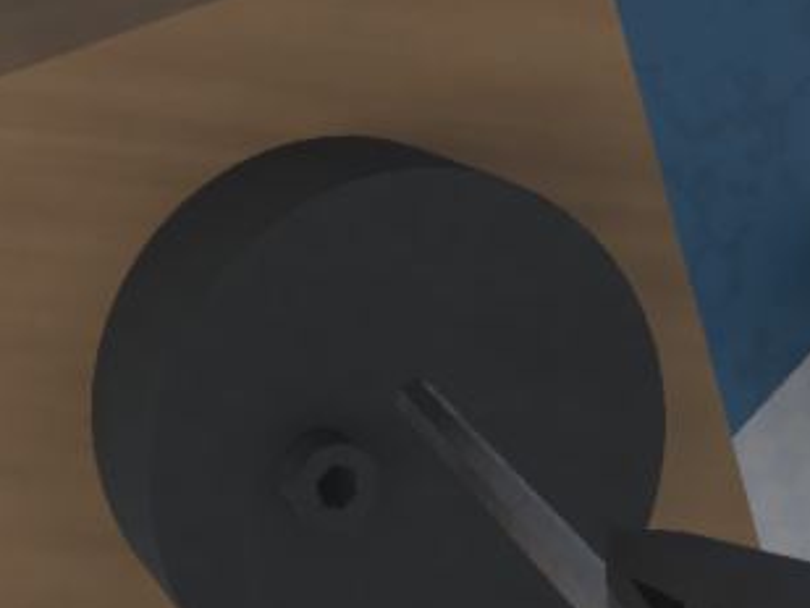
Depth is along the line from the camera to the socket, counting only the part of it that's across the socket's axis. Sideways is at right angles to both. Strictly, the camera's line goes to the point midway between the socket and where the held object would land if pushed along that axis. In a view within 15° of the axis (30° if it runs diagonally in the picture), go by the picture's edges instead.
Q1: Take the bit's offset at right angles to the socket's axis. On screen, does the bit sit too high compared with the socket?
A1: Yes
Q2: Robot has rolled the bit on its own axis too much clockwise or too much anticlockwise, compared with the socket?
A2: clockwise
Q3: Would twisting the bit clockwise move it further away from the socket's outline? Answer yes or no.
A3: Yes
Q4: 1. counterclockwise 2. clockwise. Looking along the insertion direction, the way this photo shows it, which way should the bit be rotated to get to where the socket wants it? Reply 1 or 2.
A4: 1
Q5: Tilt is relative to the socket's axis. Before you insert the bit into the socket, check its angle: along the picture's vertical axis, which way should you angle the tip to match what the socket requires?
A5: Down
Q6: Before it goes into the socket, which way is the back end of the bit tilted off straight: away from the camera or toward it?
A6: The back end is tilted 8.3° toward the camera.
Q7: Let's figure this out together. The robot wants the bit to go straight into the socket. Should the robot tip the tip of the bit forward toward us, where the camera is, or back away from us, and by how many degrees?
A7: Forward toward us, 8.3 degrees.
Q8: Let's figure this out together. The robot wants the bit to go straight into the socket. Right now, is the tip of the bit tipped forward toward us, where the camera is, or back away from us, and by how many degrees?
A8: Back away from us, 8.3 degrees.
